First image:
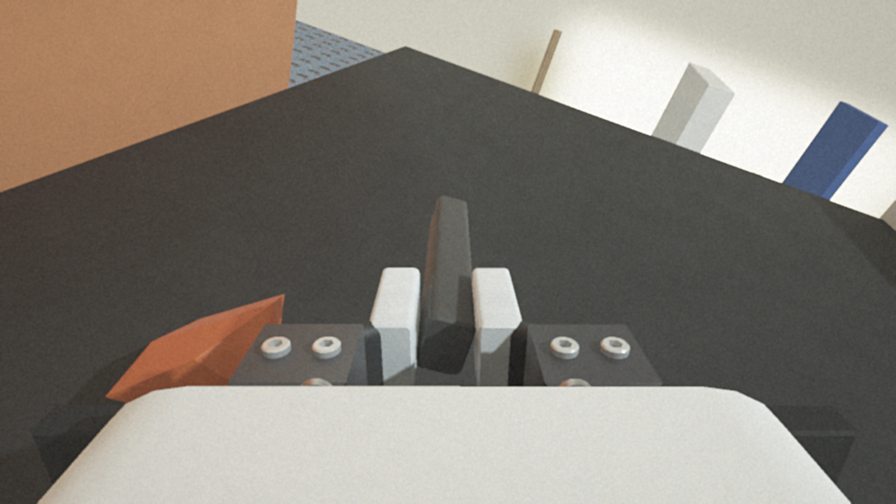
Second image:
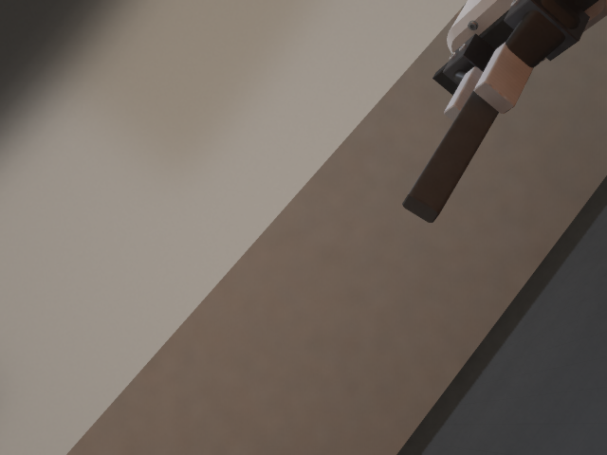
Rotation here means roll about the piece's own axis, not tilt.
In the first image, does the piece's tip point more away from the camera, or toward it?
Away

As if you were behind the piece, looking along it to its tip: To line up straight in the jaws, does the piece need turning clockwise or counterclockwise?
Counterclockwise
